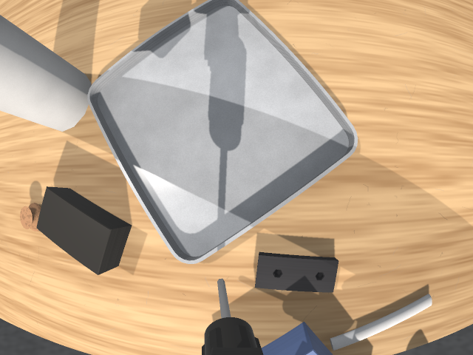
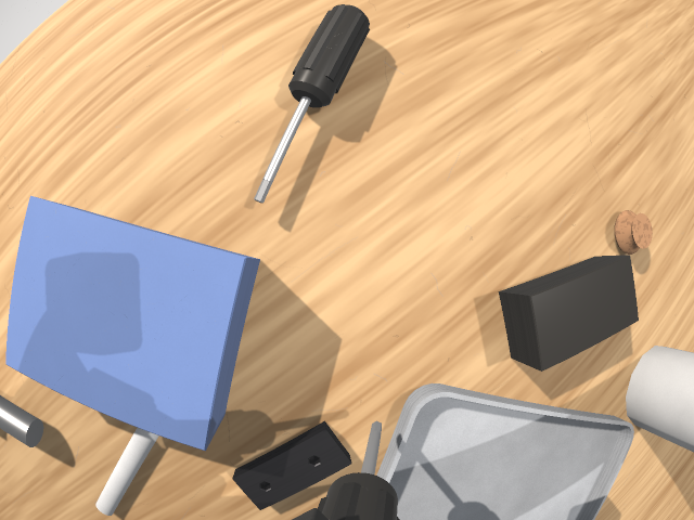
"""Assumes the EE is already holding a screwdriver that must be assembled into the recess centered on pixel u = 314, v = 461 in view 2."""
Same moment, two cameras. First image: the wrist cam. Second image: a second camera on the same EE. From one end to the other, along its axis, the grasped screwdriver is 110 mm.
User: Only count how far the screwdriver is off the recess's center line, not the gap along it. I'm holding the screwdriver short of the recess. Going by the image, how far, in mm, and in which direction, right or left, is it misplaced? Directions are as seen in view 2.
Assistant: 31.6 mm, right
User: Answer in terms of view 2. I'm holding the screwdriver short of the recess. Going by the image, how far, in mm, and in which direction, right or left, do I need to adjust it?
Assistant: 31.6 mm, left
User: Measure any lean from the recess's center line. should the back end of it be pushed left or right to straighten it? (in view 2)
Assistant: right
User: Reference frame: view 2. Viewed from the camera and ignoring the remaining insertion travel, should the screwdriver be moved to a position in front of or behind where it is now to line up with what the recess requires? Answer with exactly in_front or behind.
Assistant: behind
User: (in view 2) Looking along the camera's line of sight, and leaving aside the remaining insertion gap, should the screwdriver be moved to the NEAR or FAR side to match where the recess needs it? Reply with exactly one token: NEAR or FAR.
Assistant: FAR
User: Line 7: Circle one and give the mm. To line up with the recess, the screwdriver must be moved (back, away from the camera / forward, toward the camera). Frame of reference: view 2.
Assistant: Back, away from the camera, 18.6 mm
